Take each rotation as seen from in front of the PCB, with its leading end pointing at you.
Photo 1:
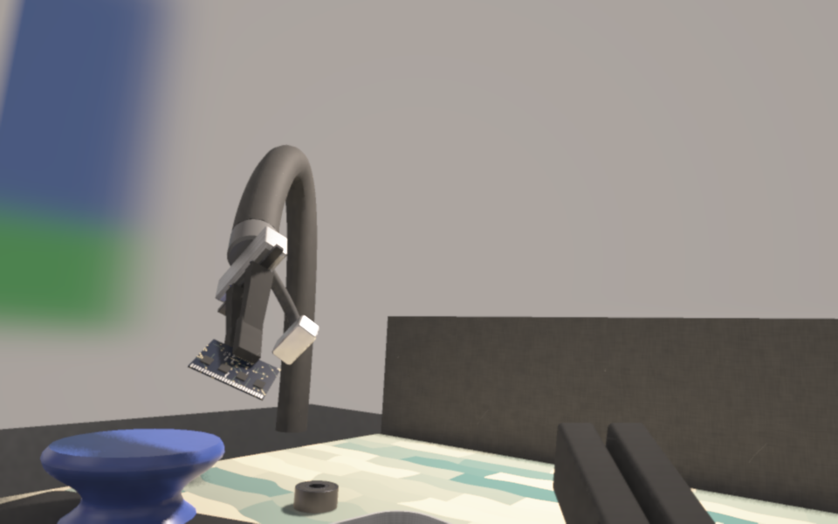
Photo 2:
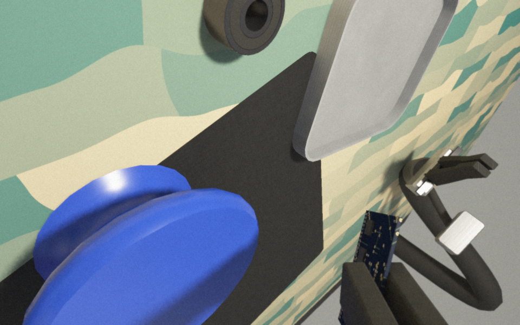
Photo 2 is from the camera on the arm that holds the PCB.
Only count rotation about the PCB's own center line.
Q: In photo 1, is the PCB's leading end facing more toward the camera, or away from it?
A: toward
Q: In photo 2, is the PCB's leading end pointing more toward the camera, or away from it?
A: away
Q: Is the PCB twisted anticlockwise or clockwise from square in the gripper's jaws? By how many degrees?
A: anticlockwise, 16.2°
